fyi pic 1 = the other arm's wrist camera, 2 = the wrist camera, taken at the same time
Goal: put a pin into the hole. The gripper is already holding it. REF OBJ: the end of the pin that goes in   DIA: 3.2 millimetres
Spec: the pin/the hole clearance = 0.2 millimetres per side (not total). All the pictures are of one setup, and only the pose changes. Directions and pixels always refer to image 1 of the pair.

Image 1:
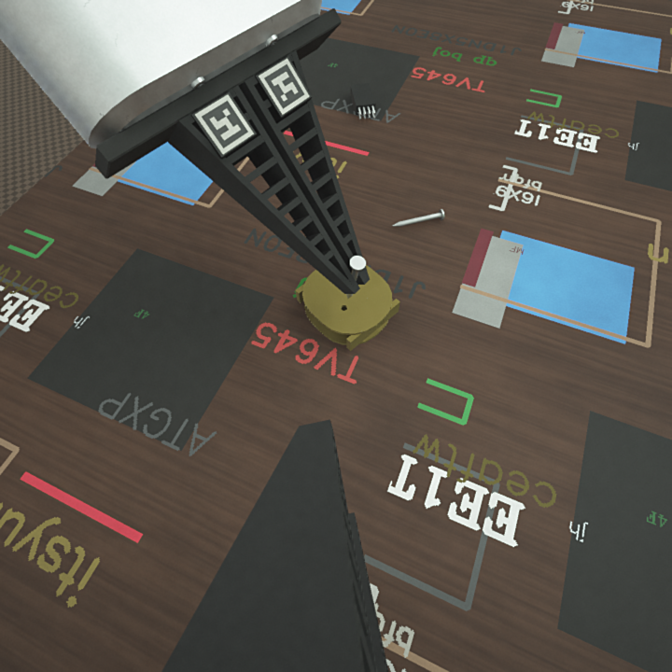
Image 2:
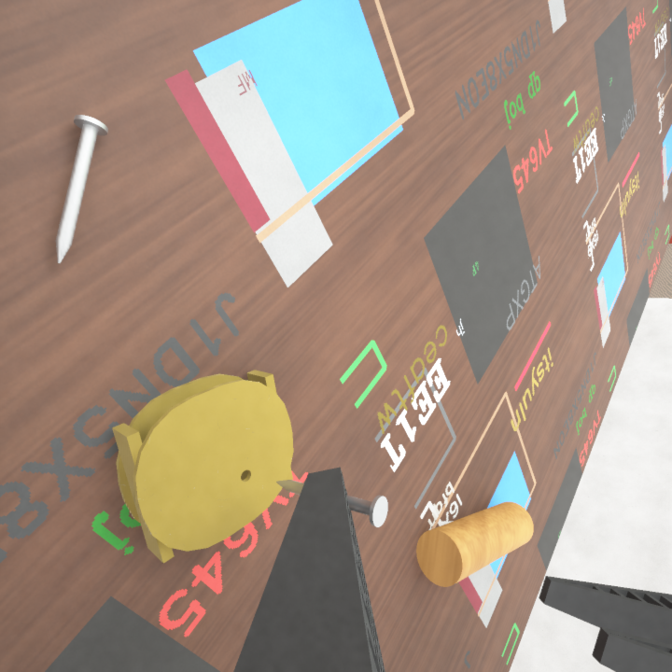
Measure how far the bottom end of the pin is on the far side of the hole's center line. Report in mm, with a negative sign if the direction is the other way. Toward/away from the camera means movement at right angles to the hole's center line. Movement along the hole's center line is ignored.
-1.8
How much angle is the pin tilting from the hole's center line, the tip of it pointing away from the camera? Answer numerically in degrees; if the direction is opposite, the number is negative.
+6
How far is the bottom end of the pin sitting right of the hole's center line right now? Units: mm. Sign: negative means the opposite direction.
+2.2
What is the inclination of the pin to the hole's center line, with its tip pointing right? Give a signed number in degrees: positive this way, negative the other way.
-7

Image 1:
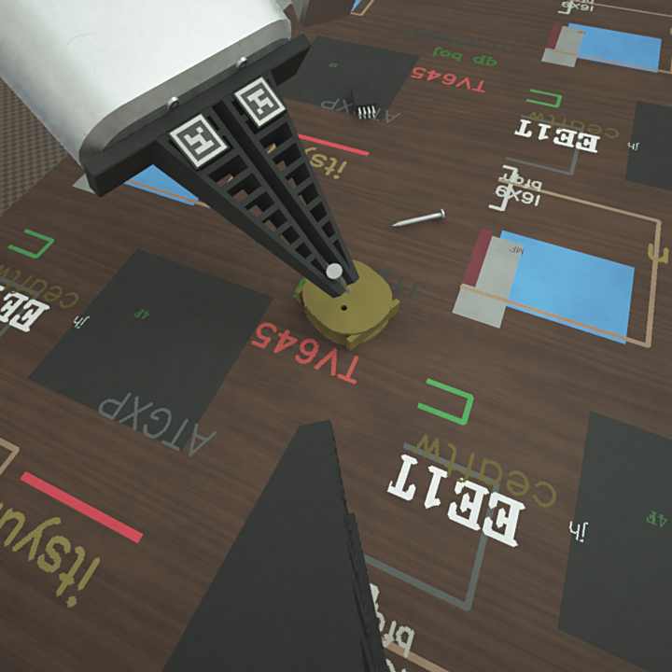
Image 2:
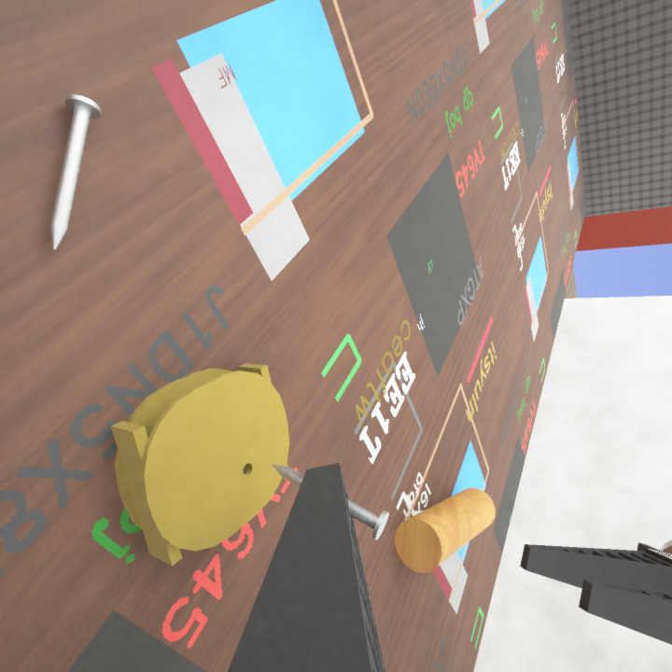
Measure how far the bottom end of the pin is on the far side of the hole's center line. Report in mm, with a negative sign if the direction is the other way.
+2.2
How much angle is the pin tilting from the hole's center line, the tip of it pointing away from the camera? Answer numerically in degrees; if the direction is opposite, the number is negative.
+18
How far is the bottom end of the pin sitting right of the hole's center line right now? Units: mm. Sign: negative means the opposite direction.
+2.8
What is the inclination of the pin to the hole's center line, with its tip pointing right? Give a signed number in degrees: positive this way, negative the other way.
+12
